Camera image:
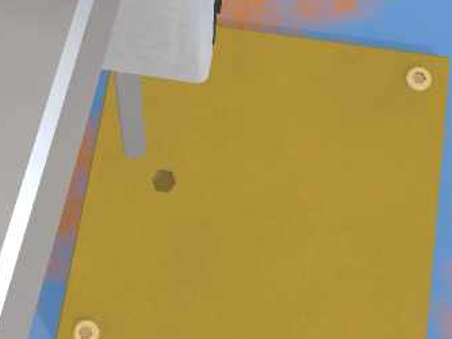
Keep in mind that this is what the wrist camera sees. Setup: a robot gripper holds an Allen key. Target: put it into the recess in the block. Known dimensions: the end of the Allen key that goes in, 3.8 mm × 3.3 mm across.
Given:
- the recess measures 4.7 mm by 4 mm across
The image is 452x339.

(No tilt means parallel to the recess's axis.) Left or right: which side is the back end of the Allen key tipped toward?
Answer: Right
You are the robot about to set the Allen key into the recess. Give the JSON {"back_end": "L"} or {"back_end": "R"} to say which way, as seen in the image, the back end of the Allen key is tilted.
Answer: {"back_end": "R"}
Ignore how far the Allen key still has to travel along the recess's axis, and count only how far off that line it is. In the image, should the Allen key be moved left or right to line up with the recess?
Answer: Right
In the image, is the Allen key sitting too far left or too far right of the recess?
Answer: Left
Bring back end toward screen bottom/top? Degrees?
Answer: Toward screen bottom, 16°
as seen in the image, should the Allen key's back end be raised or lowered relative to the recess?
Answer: it should be lowered.
